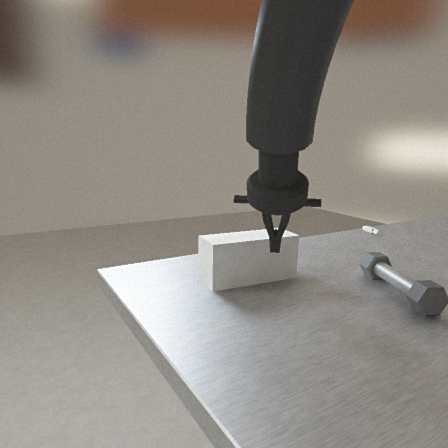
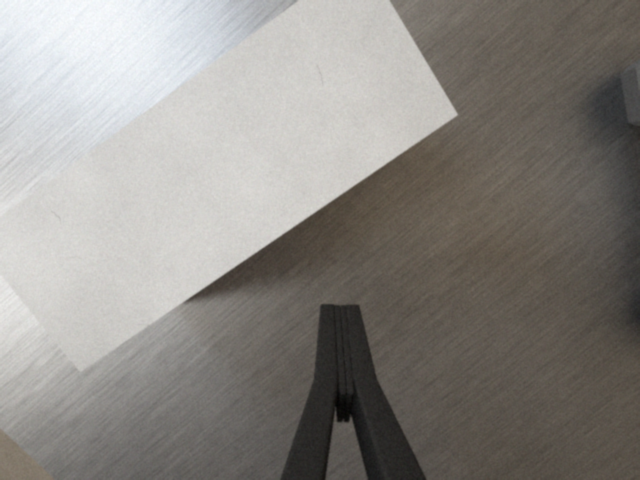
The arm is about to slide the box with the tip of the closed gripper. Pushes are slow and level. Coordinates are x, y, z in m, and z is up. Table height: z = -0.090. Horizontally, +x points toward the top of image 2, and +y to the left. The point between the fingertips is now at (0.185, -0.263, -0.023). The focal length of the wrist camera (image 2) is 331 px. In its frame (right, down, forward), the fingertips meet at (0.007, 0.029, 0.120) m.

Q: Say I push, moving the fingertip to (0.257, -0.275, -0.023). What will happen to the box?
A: It slides, and turns counterclockwise by about 15° (seen from above).
